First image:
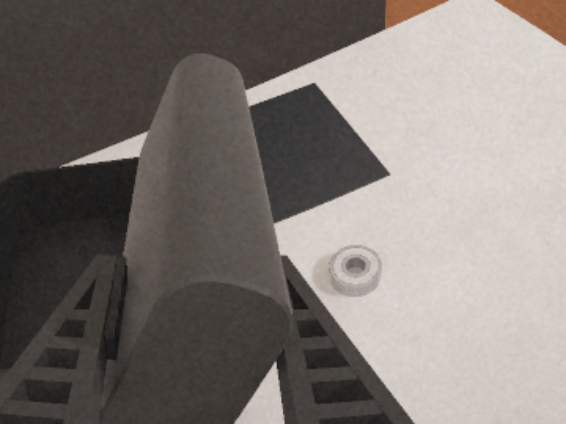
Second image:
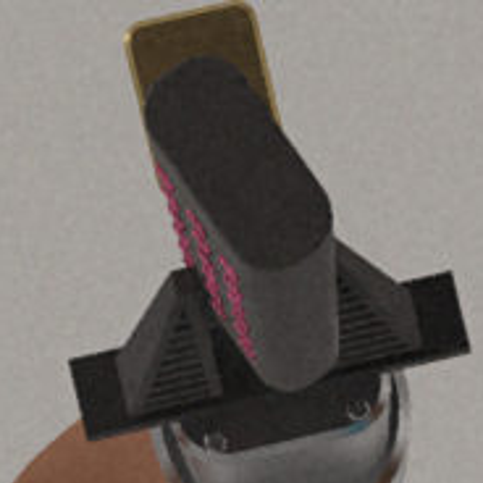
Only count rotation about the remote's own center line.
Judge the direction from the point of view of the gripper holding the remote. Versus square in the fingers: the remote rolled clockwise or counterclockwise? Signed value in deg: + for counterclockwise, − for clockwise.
-22
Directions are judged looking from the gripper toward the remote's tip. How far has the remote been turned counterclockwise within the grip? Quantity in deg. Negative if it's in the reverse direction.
-22
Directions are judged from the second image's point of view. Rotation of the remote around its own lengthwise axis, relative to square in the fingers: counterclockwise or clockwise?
counterclockwise
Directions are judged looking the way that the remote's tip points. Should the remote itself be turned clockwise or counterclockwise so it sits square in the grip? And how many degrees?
22° counterclockwise
